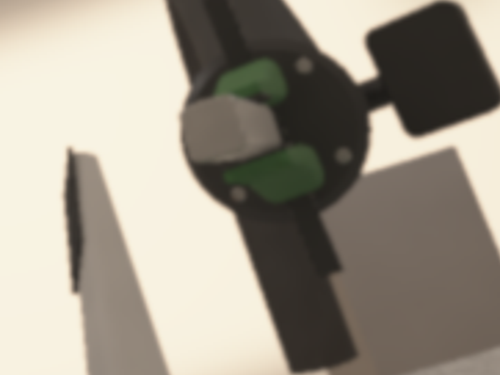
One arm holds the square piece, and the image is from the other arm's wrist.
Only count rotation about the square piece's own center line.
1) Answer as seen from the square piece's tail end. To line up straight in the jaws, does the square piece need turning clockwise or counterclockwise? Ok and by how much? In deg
Clockwise, 4 degrees
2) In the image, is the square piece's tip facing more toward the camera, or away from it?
Toward
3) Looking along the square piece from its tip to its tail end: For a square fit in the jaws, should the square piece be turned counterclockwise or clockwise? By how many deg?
Counterclockwise, 4 degrees
